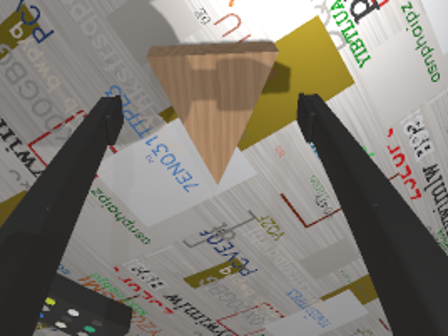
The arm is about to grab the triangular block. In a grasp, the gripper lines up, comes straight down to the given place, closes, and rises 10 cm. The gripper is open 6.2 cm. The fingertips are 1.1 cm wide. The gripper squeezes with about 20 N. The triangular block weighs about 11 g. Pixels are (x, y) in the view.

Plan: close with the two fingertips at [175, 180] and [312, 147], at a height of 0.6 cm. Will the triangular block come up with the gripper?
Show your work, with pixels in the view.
Way in: clear.
The fingers overlap it by 0.8 cm from their tips.
Width at the pads: 0.4 cm
Once gripped, the pads press on it about 20° from head-on.
Weight: about 11 g
Center of mass: [214, 96], 3.5 cm horizontally from the middle of where it's gripped
The pads can hold that.
Answer: Yes
